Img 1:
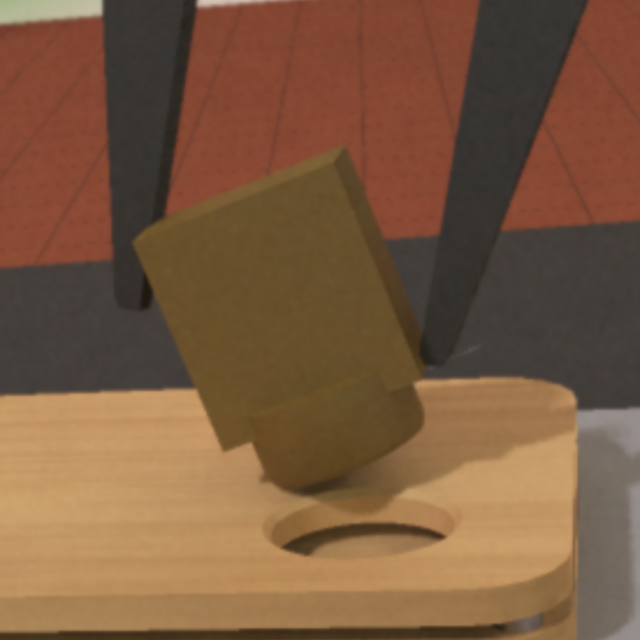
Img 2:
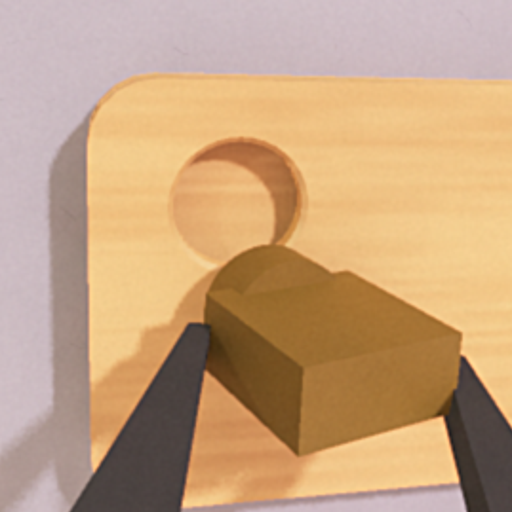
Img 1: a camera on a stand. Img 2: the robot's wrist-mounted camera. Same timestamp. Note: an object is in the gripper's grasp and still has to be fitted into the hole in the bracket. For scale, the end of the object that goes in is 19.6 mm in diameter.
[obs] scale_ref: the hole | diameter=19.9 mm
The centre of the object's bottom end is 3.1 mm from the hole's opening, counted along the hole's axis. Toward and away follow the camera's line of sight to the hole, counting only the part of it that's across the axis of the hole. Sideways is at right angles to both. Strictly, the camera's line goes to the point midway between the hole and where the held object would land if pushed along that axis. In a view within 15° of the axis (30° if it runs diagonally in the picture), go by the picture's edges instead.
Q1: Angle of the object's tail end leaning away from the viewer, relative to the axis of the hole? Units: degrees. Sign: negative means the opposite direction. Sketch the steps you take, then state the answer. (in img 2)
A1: Tip at (258, 303)
30 mm back along its center line: (375, 385)
If it were straight, that would be at (304, 389)
The difference has a component of 40.1 px away from the viewer
At about 7.21 px/mm, that's 40.1 / 7.21 = 5.6 mm
Its tail end leans asin(5.6 / 30) = 11° that way, so its tip points toward the viewer
Final answer: 11
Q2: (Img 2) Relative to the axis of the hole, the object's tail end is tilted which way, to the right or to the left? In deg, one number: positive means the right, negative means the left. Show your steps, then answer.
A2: Tip at (258, 303)
30 mm back along its center line: (375, 385)
If it were straight, that would be at (304, 389)
The difference has a component of 63.0 px to the right
At about 8.19 px/mm, that's 63.0 / 8.19 = 7.7 mm
Its tail end leans asin(7.7 / 30) = 15° that way, so its tip points to the left
Final answer: 15
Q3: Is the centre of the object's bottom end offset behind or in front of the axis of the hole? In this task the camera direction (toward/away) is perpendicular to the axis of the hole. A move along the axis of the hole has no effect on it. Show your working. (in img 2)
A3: Img 2: tip at (258, 303), hole at (239, 206)
Img 1: tip at (348, 451), hole at (361, 521)
Let g be the gap along the axis, d the offset away from img 2's camera, and s the offset to the right in img 2
s ≈ -4.9 mm
In img 2 it looks 13.9 mm out along the axis: 0.29 g + 0.95 d + 0.06 s = 13.9
In img 1 it looks 8.1 mm out along the axis: 0.94 g + 0.32 d - 0.14 s = 8.1
Solving: g = 3.1 mm, d = 14.0 mm
Final answer: behind
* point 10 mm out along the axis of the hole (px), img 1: (355, 433)
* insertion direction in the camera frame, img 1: [0.10, 0.95, 0.30]
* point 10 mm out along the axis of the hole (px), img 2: (250, 223)
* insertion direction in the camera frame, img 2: [-0.22, -0.23, 0.95]
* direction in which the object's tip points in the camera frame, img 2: [-0.52, -0.24, 0.82]
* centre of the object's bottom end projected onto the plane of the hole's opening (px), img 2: (254, 296)
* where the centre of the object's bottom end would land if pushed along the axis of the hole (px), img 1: (349, 476)
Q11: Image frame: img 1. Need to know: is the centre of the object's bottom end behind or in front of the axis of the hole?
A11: behind
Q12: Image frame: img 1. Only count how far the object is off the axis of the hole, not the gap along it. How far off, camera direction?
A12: 14.8 mm too far from the camera.
